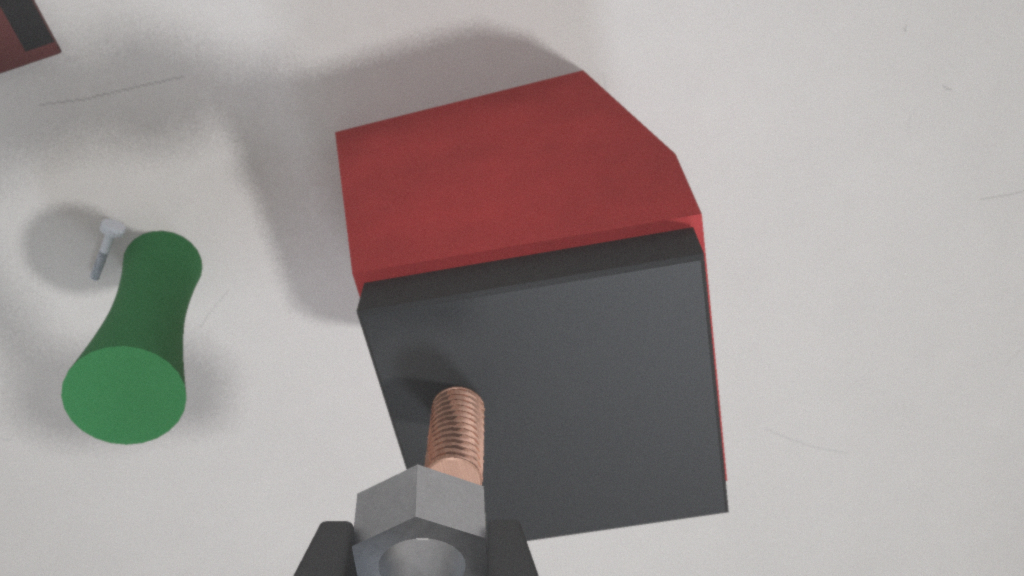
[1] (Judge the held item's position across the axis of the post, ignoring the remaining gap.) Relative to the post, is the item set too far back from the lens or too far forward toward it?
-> Too far forward toward the lens, 22.1 mm.
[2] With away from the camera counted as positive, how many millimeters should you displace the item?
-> 22.1 mm
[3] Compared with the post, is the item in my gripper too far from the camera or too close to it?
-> It's too close to the camera.
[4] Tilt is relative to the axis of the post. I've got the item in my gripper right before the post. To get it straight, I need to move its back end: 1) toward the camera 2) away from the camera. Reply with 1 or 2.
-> 1
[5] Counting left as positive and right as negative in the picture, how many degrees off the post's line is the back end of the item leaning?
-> -3.5°
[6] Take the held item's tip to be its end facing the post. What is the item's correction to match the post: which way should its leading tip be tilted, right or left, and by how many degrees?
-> Right, 3.5 degrees
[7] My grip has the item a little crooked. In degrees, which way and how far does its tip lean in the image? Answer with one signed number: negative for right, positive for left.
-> 3.5°
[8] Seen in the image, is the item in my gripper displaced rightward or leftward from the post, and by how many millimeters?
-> Leftward, 4.6 mm
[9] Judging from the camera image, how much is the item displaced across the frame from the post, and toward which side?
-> 4.6 mm toward the left
